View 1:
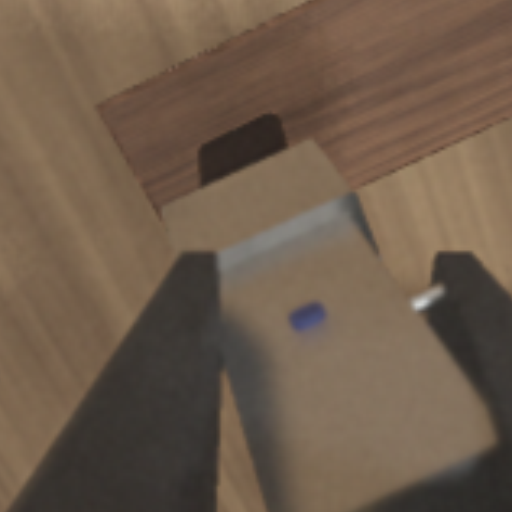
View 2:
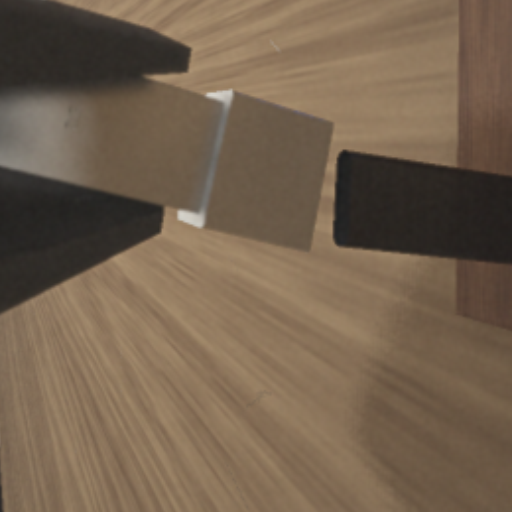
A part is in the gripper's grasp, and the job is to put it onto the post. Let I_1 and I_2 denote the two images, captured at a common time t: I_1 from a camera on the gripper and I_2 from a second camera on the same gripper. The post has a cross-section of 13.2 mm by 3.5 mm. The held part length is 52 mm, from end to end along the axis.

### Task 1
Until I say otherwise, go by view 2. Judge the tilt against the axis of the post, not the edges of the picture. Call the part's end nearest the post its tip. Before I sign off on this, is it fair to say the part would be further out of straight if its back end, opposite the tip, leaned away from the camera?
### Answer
No
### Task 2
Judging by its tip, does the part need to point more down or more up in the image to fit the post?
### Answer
up
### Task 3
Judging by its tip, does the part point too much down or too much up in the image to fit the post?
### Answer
down
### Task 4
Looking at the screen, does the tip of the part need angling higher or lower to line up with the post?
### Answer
Higher
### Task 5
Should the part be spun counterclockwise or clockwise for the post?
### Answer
Counterclockwise
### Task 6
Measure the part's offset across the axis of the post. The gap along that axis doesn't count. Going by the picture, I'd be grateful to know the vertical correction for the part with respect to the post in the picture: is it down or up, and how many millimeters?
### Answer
Down, 1.2 mm
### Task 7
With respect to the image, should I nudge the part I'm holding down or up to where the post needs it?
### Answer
down
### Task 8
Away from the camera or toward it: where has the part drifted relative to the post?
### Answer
Away from it
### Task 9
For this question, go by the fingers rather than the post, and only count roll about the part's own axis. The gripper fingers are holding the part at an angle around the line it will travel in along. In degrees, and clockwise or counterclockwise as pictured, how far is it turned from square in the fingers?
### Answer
22 degrees, counterclockwise
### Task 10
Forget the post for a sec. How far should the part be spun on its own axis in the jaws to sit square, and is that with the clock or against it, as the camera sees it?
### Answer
22 degrees with the clock
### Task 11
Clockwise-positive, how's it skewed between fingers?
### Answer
-22°
